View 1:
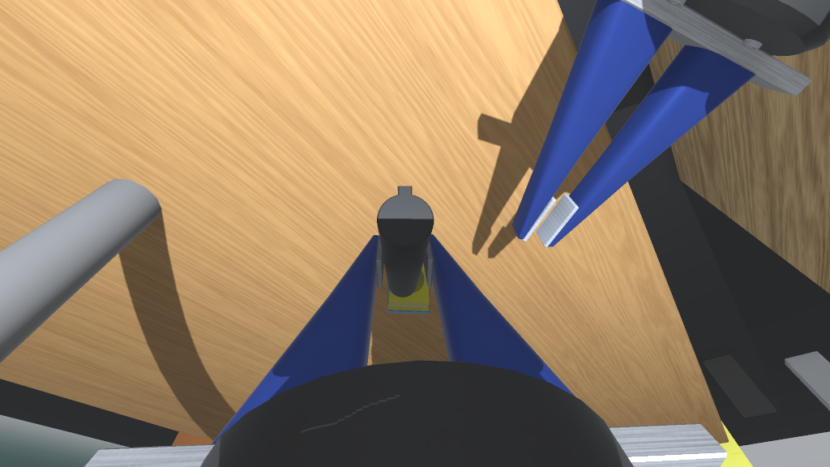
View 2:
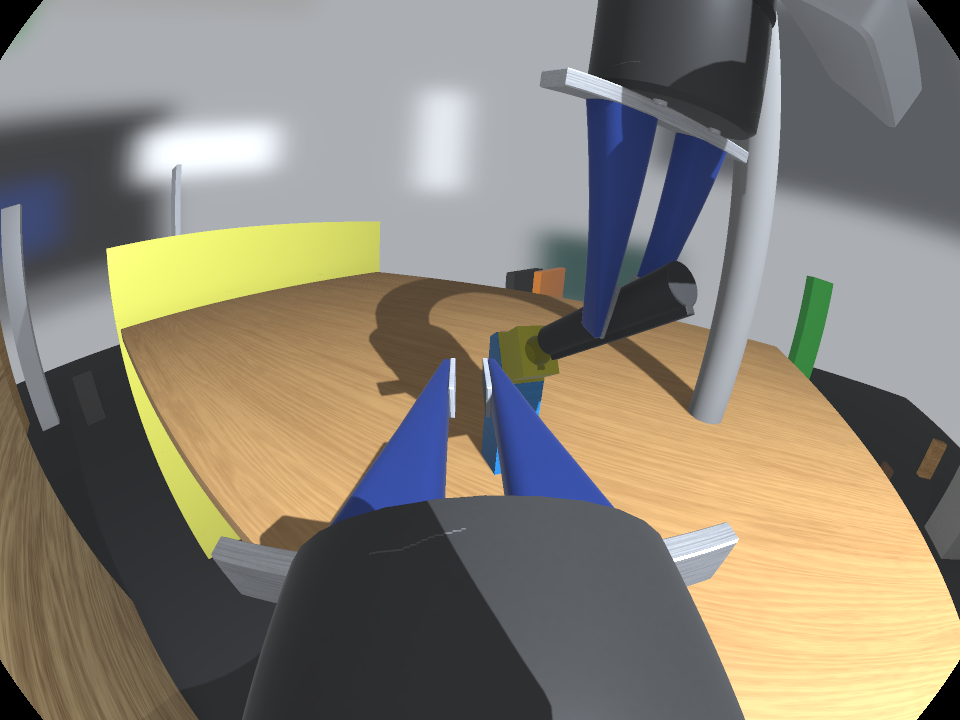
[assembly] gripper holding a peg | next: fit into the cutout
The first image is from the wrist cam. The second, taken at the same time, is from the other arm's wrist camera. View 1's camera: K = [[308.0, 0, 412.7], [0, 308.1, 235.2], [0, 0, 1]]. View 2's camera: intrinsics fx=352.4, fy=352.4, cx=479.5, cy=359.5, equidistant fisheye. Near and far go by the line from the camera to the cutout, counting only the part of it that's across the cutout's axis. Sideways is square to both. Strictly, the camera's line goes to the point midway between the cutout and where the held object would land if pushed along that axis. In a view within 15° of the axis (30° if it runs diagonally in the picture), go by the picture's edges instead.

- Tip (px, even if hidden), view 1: x=402, y=282
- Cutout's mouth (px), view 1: x=410, y=278
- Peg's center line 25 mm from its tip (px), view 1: x=403, y=273
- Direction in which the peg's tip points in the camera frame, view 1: [-0.04, 0.34, 0.94]
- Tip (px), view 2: x=550, y=340
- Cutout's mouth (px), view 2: x=538, y=350
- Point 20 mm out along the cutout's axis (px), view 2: x=555, y=343
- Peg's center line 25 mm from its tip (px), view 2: x=573, y=330
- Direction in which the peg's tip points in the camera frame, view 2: [-0.32, 0.16, 0.93]
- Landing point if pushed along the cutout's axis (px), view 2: x=544, y=342
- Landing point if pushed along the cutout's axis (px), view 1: x=402, y=285
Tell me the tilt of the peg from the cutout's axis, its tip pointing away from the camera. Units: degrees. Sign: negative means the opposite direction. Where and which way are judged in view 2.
0
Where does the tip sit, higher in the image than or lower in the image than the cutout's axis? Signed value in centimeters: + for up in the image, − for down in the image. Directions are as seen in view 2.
+0.28
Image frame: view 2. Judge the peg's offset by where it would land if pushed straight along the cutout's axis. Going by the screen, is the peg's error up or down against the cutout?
The error is up on the screen.
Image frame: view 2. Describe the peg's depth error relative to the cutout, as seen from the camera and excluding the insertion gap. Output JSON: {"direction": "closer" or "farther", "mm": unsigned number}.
{"direction": "farther", "mm": 5.9}
